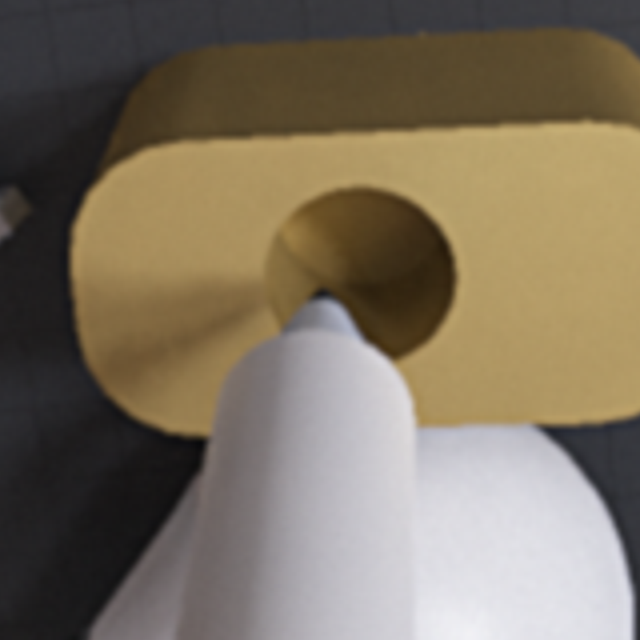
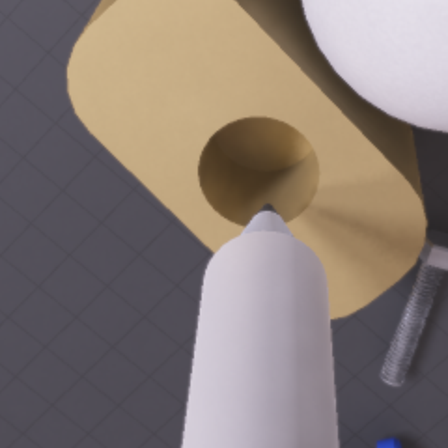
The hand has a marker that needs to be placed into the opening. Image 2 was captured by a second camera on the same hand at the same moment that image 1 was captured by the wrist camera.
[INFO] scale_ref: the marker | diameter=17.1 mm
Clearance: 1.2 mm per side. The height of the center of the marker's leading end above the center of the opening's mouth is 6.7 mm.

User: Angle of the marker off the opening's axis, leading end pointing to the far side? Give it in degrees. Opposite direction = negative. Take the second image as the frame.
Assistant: 1

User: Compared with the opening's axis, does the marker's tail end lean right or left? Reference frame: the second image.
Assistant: Right

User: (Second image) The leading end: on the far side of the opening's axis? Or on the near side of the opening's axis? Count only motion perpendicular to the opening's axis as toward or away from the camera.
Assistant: Far side

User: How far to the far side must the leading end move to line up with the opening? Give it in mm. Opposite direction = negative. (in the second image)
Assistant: -3
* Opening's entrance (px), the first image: (360, 278)
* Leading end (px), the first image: (323, 295)
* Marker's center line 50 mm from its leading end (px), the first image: (302, 556)
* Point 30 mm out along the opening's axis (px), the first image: (356, 398)
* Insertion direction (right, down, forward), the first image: [0.08, -0.32, 0.95]
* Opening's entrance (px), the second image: (258, 173)
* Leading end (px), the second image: (267, 208)
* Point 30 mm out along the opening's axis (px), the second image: (247, 257)
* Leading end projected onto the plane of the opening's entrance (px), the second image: (269, 191)
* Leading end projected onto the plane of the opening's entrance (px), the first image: (325, 272)

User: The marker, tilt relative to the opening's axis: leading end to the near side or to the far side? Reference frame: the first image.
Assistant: Near side

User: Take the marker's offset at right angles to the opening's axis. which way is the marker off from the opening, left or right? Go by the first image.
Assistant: left
